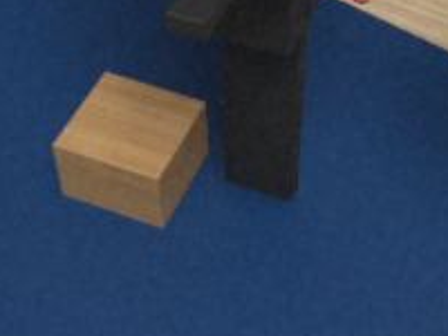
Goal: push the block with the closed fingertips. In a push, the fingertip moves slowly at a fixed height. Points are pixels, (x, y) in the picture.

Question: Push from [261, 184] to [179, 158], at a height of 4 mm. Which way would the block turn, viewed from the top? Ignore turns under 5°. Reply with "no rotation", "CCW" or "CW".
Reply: CCW
